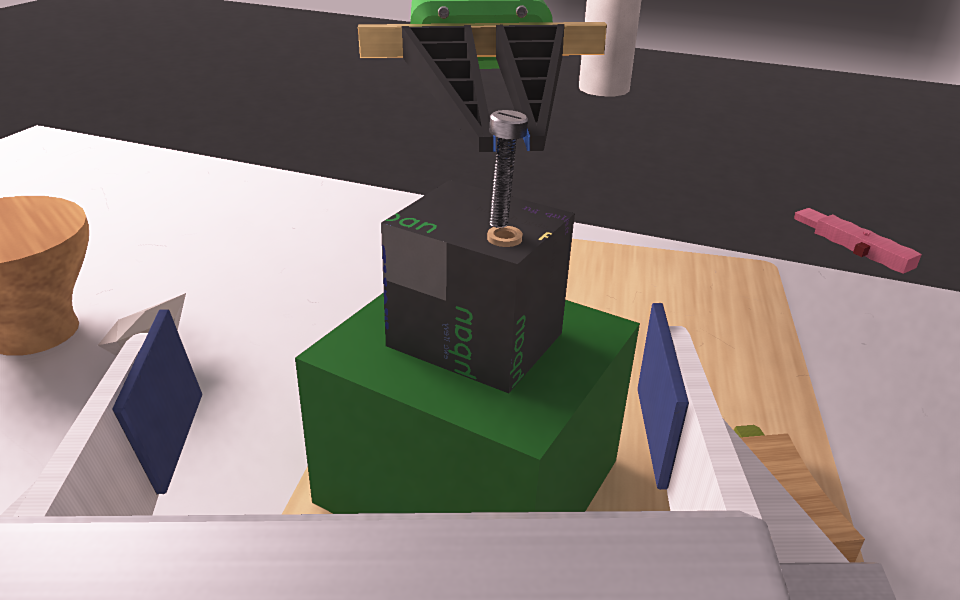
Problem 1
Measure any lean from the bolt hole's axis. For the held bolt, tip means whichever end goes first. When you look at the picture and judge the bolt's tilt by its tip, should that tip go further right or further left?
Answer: The tip should go further right.

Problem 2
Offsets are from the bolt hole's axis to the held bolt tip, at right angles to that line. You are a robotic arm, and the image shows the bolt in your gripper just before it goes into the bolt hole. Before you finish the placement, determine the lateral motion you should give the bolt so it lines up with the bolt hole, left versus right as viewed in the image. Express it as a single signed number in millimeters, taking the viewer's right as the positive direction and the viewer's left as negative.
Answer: +2.2 mm

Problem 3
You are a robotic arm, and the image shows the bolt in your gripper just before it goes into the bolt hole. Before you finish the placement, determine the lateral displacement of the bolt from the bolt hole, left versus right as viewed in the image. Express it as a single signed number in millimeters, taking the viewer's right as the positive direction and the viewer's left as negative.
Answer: -2.2 mm

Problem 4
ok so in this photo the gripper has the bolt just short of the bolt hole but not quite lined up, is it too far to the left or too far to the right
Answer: too far to the left

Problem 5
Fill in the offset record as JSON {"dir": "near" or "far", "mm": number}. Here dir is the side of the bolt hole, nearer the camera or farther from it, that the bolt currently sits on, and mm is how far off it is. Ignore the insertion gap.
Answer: {"dir": "far", "mm": 2.5}
